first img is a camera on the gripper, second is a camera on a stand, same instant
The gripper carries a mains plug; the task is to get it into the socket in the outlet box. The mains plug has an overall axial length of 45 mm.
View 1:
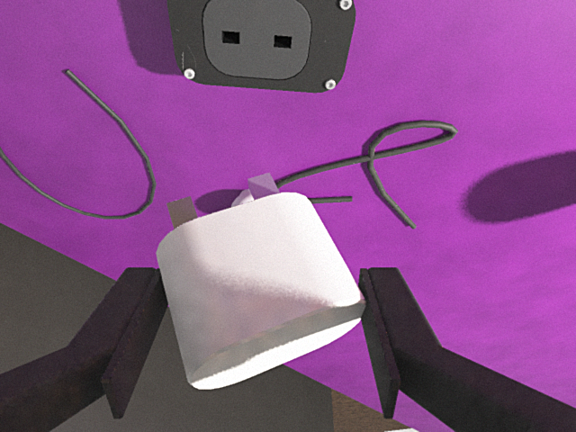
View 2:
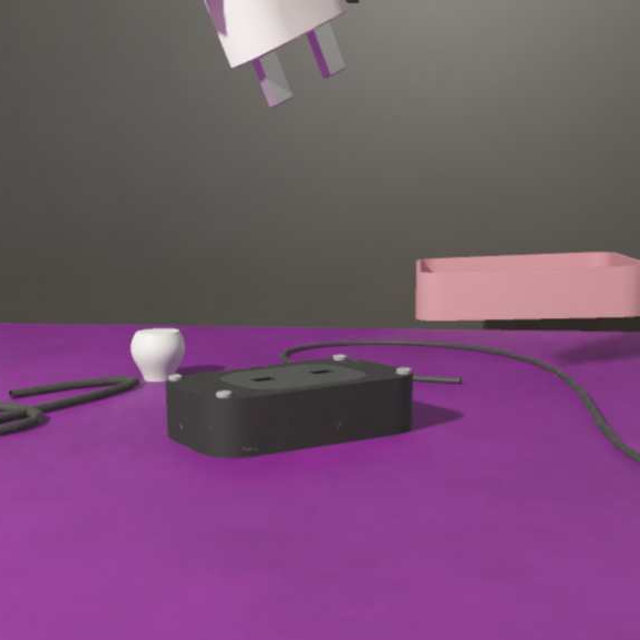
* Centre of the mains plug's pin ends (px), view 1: (220, 190)
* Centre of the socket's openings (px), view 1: (256, 39)
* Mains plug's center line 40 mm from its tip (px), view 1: (274, 324)
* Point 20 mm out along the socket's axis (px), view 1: (254, 64)
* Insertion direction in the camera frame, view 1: [0.00, -0.77, 0.63]
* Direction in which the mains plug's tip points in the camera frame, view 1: [-0.38, -0.75, 0.53]
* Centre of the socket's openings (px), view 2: (292, 375)
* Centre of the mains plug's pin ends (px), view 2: (308, 88)
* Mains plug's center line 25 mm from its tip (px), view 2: (278, 9)
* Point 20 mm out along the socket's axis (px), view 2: (291, 315)
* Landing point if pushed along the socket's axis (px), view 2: (310, 374)
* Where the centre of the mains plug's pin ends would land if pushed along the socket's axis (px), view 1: (244, 33)

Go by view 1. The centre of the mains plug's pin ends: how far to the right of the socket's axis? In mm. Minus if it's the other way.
-5.6

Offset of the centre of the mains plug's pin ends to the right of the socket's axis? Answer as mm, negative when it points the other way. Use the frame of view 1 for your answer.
-5.6

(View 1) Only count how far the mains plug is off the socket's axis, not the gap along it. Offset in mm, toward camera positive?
1.7 mm

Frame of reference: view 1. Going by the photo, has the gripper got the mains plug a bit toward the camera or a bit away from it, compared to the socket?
A bit toward the camera, 1.7 mm.

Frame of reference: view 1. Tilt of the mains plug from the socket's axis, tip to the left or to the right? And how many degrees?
Left, 23°

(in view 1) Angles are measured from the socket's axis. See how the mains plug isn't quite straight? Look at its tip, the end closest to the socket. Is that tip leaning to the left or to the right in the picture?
Left

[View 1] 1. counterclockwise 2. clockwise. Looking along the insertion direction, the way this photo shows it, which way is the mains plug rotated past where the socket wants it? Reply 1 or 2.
1

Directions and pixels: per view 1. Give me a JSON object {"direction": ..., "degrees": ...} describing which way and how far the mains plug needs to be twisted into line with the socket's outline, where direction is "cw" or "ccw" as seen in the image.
{"direction": "cw", "degrees": 5}

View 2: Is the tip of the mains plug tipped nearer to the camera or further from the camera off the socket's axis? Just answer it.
Further

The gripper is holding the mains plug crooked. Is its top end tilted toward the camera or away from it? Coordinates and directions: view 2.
toward
